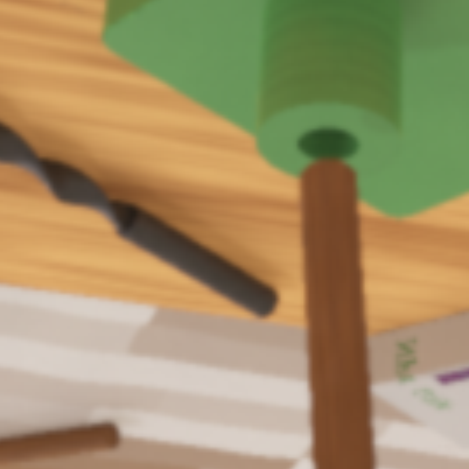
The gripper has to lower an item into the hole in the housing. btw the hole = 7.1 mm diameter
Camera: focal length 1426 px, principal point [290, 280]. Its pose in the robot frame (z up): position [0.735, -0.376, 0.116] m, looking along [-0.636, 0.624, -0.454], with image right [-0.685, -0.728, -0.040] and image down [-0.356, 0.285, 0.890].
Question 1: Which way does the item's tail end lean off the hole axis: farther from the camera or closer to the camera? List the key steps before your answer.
If it were straight, the item would be seen about 58° from end-on
It's seen about 63° from end-on
Its tail end leans 63 - 58 = 5° farther from the camera, so its tip points closer to the camera
So: Farther

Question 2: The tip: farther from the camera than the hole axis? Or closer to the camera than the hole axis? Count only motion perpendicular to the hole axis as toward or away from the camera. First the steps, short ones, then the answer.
Tip at [327, 167], hole at [328, 144]
Gap along the axis ≈ 5.8 mm
Pushed straight in, it lands at [328, 123]
Its miss has a component of 21.6 px closer to the camera
Scale that way ≈ 4.84 px/mm
Offset = 21.6 / 4.84 = 4.5 mm
So: Closer

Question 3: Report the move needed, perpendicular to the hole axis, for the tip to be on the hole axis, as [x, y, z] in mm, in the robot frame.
[-3.3, 3.0, 0.0]

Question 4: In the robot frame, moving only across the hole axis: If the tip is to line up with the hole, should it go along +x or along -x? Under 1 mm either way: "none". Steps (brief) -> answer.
Move right ≈ 0.1 mm, along [-0.68, -0.73, 0.00]
Move farther from the camera ≈ 4.5 mm, along [-0.73, 0.68, 0.00]
x: 0.1 × -0.68 + 4.5 × -0.73 = -3.4 mm
So: -x

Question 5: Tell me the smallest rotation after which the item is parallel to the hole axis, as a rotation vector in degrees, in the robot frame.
[0, 7, 0]

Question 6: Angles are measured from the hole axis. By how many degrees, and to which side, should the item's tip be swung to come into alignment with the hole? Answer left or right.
5 degrees, right

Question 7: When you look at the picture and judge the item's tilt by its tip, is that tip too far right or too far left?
The tip is too far left.
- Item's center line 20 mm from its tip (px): [337, 339]
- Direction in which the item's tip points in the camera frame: [-0.04, -0.92, 0.38]
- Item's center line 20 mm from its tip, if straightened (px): [321, 333]
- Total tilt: 7°
